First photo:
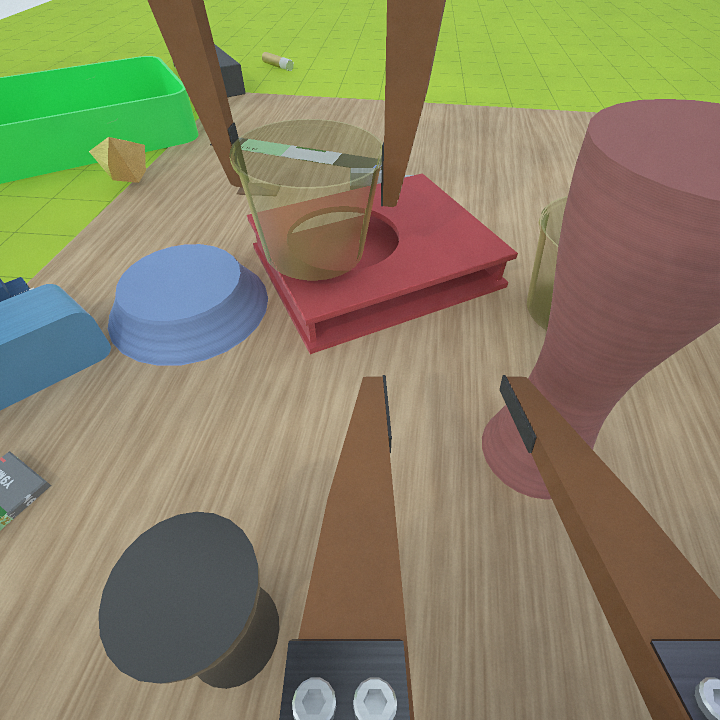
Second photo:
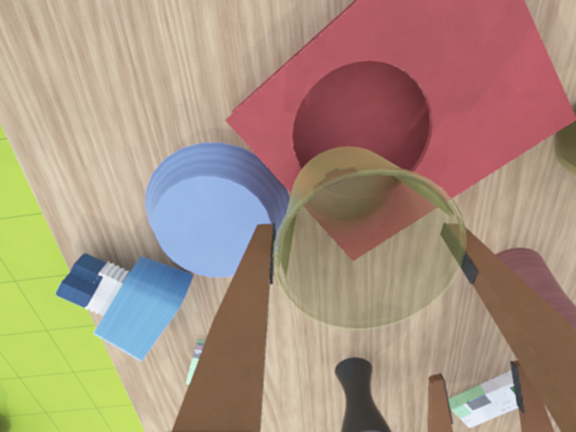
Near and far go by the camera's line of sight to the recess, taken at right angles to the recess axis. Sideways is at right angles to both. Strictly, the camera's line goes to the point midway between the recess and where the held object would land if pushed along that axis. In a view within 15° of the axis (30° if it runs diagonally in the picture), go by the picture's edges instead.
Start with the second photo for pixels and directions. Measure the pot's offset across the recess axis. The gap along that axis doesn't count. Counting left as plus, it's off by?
18 mm
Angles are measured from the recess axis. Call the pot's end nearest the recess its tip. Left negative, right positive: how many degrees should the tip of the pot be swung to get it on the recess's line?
2°
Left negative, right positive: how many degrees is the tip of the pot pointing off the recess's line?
-2°
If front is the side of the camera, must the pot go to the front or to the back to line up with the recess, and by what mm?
To the front, 19 mm.
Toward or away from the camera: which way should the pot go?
Toward the camera
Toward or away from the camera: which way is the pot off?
Away from the camera
